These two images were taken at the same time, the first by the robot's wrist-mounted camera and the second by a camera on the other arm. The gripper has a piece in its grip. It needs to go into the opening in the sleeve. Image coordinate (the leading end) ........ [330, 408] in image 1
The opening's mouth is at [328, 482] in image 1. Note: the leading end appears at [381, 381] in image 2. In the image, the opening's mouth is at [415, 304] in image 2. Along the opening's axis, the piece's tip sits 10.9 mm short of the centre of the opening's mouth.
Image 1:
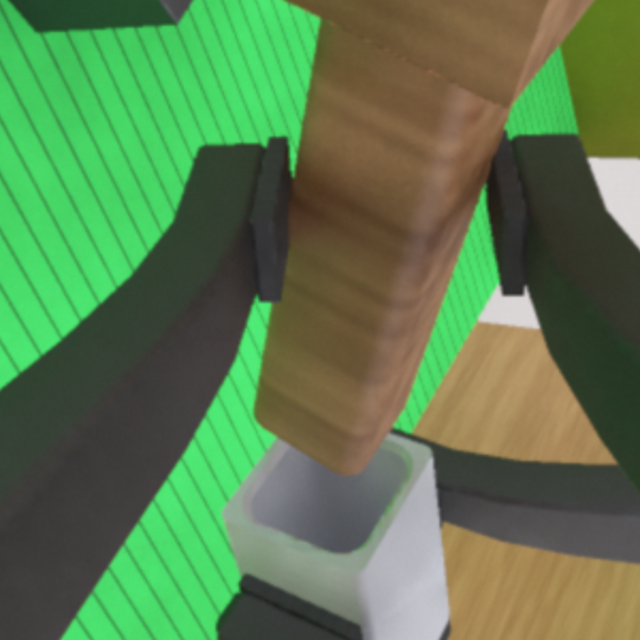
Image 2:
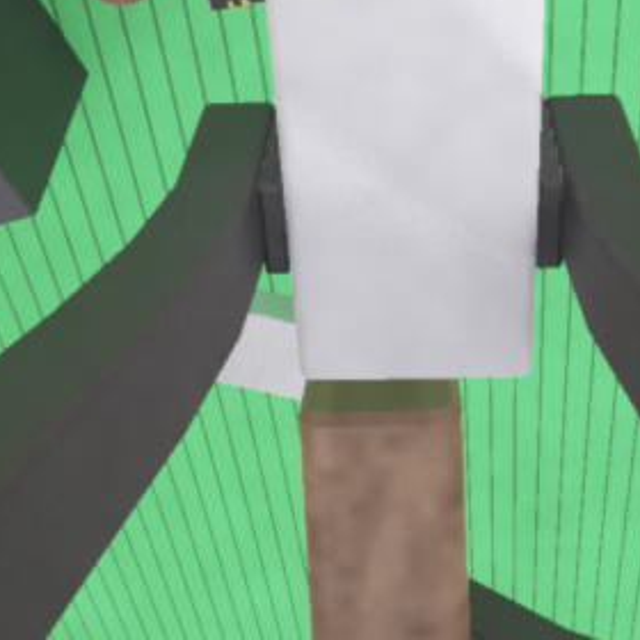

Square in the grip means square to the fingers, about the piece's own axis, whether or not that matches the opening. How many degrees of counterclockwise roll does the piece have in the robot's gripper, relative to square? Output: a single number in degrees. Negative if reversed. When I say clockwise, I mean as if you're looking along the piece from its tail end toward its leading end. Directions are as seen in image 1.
-29.4

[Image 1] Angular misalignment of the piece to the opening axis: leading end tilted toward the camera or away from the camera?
away

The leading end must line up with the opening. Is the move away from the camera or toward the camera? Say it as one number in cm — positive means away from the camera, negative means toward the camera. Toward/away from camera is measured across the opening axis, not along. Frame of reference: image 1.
-0.35

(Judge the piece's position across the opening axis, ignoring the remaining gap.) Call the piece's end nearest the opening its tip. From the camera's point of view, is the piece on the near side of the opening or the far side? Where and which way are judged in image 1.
The far side.

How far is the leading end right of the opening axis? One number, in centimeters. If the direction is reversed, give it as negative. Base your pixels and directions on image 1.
0.22

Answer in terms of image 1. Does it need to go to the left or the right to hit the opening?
left

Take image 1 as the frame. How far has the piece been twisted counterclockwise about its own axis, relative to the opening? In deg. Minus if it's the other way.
-0.7

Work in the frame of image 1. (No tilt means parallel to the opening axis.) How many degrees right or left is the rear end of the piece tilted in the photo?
13.9° right.
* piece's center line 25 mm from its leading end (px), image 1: [360, 296]
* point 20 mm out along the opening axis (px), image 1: [308, 383]
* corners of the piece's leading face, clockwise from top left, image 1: [312, 345], [403, 398], [350, 478], [253, 419]
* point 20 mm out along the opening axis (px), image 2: [419, 444]
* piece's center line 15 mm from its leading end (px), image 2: [386, 506]
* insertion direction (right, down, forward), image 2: [-0.04, -0.88, -0.46]
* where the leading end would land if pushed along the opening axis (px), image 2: [377, 302]
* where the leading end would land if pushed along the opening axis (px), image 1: [339, 460]
